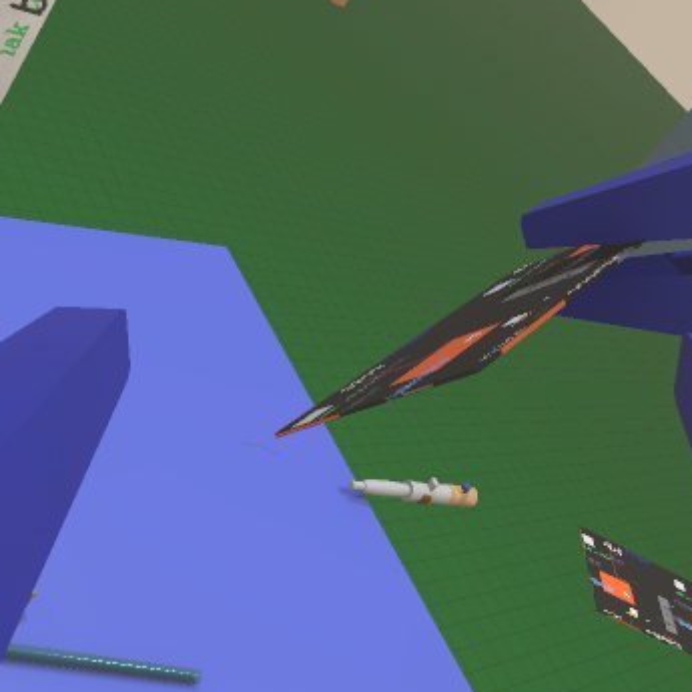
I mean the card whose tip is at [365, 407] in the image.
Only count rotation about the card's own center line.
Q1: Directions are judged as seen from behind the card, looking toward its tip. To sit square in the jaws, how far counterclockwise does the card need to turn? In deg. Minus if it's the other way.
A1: 14.4
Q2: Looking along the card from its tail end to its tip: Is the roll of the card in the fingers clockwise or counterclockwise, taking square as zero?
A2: Clockwise
